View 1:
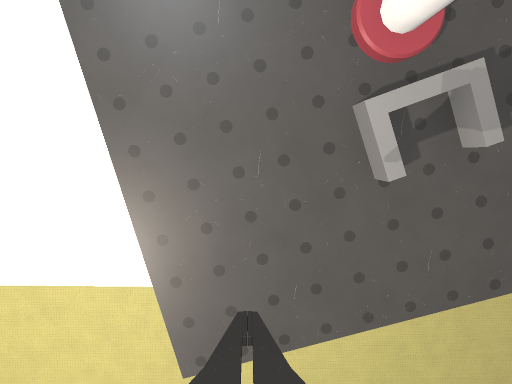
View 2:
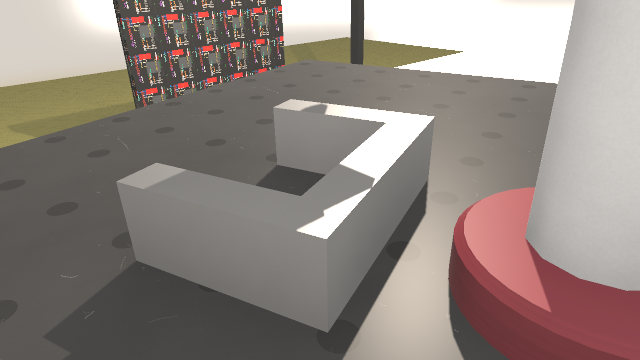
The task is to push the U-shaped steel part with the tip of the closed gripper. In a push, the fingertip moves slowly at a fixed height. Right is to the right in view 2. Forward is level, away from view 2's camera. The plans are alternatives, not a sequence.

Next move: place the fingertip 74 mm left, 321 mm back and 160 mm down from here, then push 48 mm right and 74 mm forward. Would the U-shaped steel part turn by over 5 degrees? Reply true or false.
true

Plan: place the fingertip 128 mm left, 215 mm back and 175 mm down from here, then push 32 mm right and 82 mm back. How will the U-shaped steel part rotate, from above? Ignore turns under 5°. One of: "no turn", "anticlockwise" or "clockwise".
anticlockwise

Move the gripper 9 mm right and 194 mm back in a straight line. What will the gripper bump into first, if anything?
Nothing

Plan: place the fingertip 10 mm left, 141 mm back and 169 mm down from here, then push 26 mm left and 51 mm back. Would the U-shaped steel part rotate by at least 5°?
No.

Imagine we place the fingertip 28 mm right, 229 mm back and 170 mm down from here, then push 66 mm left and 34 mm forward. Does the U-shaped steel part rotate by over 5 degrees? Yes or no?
Yes

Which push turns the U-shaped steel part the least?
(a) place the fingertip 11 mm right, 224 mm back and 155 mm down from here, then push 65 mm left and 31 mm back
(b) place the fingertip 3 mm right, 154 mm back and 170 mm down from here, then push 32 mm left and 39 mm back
(b)

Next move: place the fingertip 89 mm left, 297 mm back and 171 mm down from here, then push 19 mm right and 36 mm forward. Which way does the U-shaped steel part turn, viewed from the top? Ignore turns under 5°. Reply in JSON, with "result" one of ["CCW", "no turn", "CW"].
{"result": "no turn"}

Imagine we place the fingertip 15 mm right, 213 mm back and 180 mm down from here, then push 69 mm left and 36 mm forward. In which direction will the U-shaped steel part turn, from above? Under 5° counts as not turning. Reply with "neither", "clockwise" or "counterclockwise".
counterclockwise
